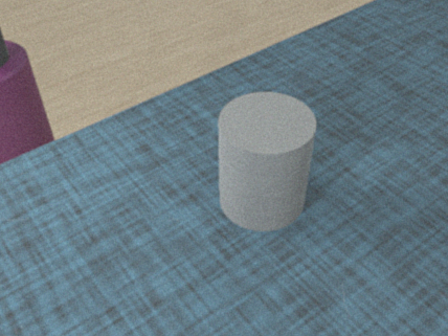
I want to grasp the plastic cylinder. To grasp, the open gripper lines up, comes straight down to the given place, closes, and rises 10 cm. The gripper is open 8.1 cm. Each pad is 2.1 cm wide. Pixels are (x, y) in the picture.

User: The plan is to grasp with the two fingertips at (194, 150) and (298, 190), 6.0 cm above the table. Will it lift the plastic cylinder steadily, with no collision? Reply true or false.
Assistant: false
